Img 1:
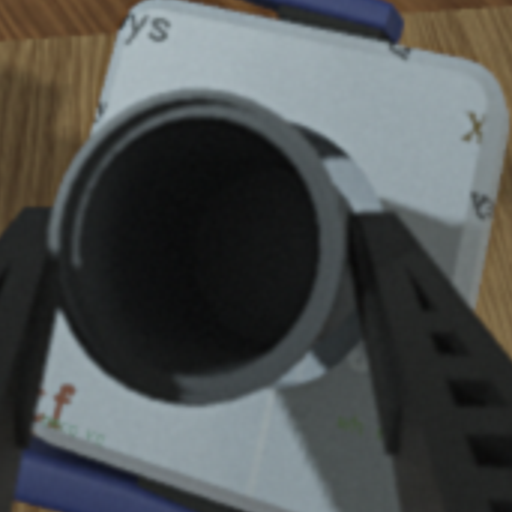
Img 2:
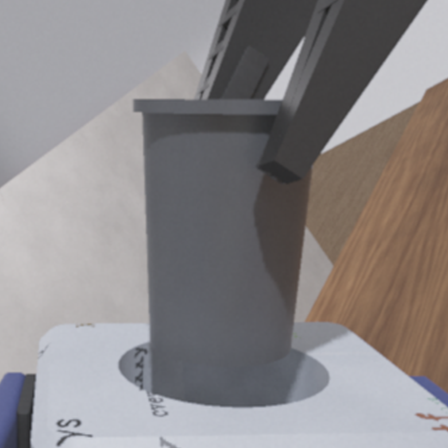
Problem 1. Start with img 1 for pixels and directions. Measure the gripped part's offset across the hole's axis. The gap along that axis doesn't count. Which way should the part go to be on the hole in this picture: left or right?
left
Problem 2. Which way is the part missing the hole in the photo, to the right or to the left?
It's missing it to the right.
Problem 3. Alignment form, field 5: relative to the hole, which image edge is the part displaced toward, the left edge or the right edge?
Right edge
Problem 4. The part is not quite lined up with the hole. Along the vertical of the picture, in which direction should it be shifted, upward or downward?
Upward
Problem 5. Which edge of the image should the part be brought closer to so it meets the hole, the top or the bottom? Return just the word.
top
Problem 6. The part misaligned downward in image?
Yes
